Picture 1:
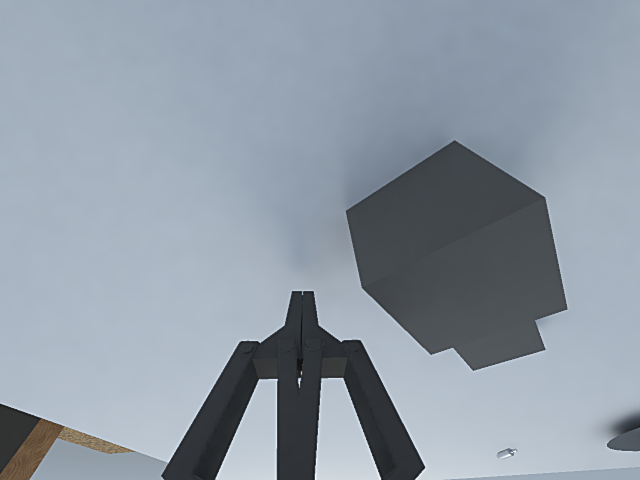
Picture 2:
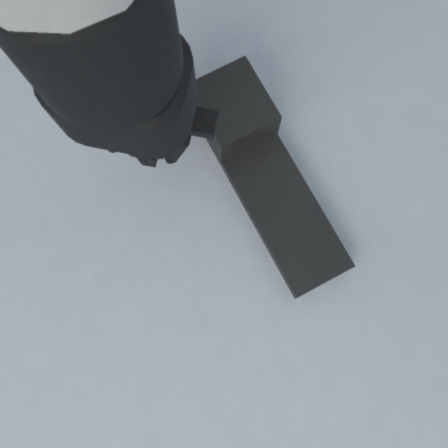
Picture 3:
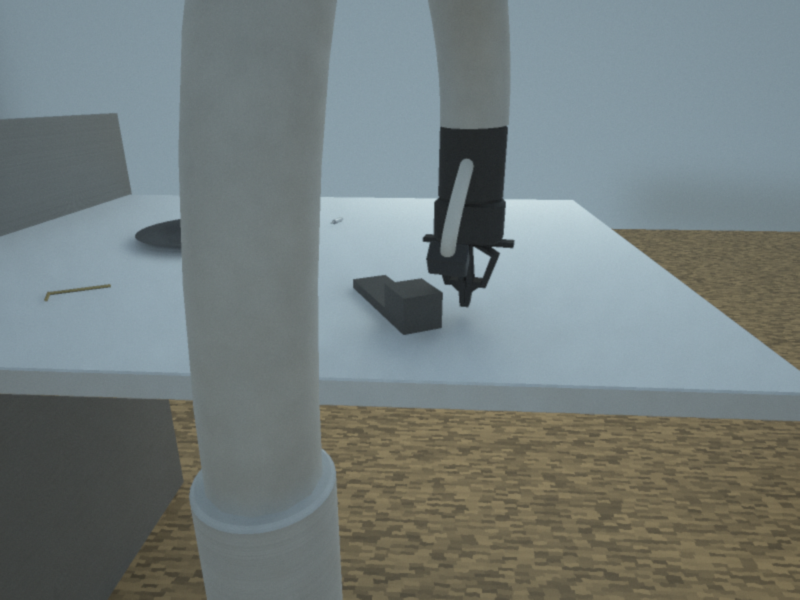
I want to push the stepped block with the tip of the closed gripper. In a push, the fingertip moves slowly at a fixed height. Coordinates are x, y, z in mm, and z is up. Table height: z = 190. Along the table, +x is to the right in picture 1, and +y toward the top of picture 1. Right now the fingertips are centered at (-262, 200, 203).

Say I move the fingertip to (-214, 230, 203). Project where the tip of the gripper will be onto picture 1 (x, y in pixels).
(410, 256)

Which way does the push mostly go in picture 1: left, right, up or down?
right

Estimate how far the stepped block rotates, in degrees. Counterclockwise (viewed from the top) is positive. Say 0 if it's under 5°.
-22

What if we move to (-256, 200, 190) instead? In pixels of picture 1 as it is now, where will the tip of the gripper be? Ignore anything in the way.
(314, 282)

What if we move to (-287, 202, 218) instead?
(244, 328)
